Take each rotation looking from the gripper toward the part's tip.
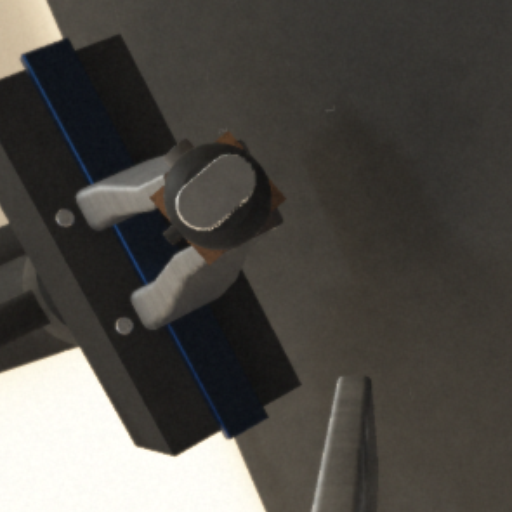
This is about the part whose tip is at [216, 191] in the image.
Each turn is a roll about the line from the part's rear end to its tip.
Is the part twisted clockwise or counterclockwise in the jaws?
clockwise

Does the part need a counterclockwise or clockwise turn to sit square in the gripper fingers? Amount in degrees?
14 degrees counterclockwise
